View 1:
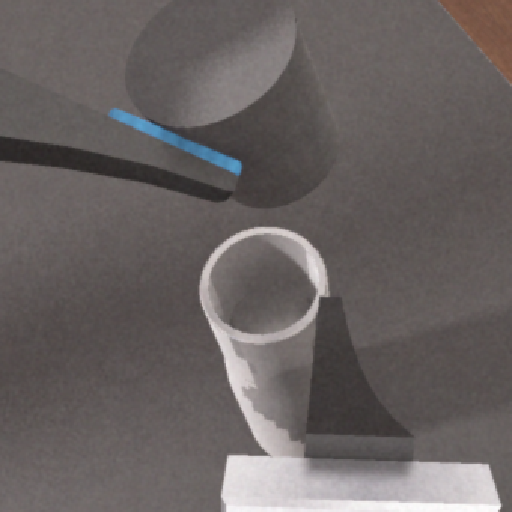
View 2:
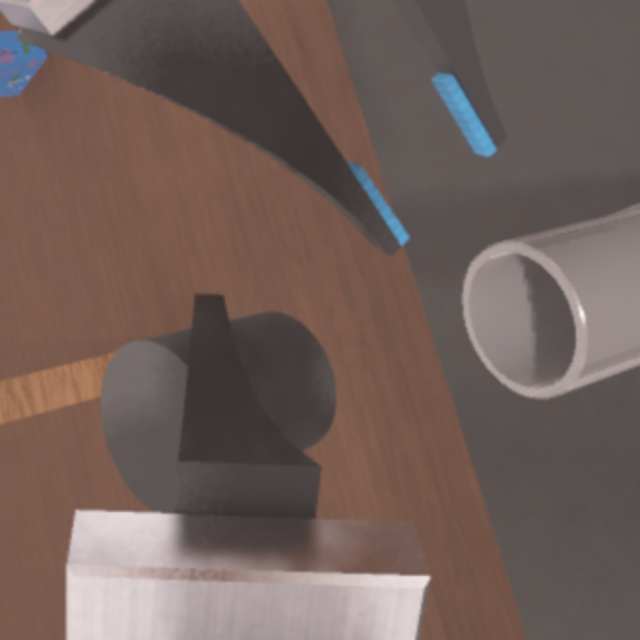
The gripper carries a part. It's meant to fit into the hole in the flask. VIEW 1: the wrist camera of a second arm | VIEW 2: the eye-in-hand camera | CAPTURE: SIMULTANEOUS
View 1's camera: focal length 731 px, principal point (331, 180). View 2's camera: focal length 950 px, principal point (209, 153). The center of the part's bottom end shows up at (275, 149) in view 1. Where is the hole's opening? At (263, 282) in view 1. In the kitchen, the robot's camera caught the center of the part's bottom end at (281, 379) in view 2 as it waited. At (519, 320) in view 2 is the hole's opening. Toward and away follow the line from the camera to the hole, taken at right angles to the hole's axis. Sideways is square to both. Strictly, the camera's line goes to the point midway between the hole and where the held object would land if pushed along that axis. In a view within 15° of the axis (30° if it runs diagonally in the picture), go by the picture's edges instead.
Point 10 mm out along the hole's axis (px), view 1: (258, 262)
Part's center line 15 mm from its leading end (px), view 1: (244, 101)
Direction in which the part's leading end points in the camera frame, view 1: [0.28, 0.47, 0.83]
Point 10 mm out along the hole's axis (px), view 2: (481, 331)
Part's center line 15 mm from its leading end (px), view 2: (220, 404)
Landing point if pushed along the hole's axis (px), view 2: (488, 318)
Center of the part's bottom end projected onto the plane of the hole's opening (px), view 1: (296, 273)
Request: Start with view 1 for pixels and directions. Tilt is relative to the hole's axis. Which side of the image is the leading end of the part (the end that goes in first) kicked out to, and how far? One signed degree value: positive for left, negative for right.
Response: -15°
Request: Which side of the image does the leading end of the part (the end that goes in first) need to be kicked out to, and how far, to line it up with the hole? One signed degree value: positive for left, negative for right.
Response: 15°
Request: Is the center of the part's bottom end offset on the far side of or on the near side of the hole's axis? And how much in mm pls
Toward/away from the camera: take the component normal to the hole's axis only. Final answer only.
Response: 0.4 mm to the far side
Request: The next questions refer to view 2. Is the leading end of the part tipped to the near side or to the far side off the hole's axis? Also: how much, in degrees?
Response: 14 degrees to the far side
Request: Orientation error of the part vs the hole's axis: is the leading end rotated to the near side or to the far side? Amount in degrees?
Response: 14 degrees to the far side
